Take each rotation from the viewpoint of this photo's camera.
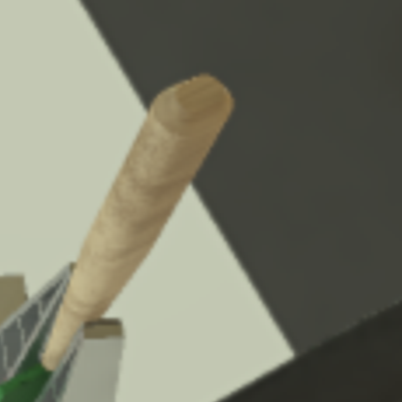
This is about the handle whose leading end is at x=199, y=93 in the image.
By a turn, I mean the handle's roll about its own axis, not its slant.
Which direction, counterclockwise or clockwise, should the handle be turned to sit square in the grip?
clockwise
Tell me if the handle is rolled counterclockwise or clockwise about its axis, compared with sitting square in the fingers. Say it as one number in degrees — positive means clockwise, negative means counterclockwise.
-24.3
